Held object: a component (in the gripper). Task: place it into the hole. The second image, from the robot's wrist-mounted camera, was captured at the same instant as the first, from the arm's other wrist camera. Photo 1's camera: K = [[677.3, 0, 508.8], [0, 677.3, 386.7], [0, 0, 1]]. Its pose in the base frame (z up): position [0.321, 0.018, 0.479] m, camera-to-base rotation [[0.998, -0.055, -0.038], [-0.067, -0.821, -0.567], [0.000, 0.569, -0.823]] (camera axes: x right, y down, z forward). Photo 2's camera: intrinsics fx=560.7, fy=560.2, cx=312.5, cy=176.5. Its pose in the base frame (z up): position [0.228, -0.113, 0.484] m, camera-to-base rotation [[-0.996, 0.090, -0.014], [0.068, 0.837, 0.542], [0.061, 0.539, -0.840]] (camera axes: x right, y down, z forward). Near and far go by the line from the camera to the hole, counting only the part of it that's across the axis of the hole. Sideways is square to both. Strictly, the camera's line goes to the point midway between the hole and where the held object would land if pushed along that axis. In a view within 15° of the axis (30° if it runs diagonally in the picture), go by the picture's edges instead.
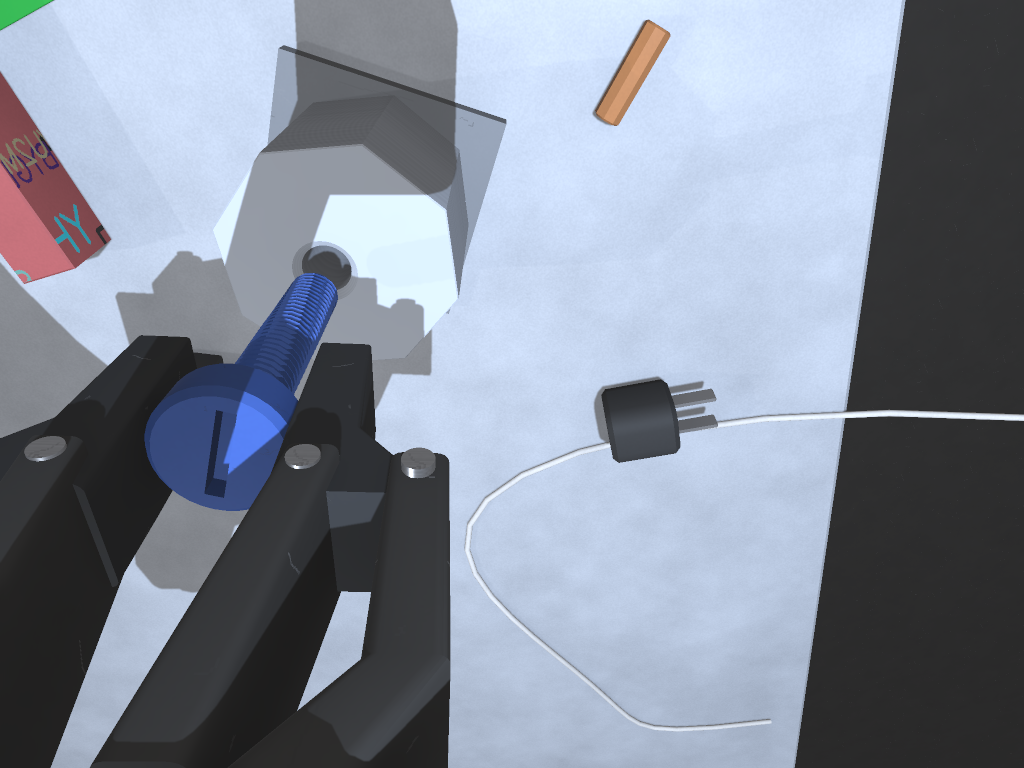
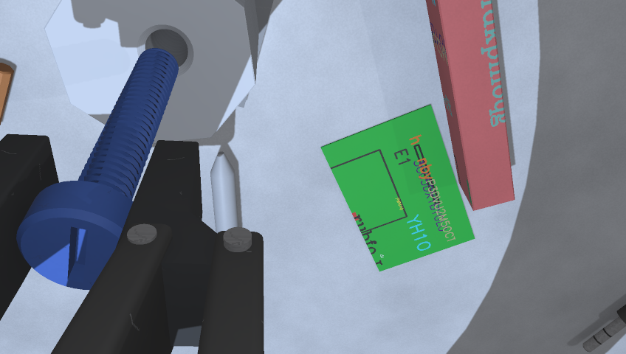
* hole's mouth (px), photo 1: (325, 271)
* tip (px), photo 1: (314, 294)
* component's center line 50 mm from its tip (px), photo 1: (260, 386)
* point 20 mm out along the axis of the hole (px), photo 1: (306, 307)
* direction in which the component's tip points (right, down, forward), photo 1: [-0.06, -0.46, 0.89]
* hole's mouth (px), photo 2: (165, 51)
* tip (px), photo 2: (158, 65)
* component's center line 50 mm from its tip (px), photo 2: (111, 176)
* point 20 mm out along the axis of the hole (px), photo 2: (154, 77)
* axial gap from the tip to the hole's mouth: 12.3 mm
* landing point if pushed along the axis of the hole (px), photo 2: (165, 50)
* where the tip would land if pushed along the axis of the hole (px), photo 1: (325, 273)

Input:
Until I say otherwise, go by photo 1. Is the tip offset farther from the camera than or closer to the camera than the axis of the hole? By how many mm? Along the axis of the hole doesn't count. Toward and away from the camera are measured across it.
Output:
farther, 0.4 mm

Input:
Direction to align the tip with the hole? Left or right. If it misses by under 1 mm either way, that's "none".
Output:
none

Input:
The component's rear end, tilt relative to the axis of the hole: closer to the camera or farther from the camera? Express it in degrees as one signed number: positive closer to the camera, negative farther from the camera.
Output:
+8
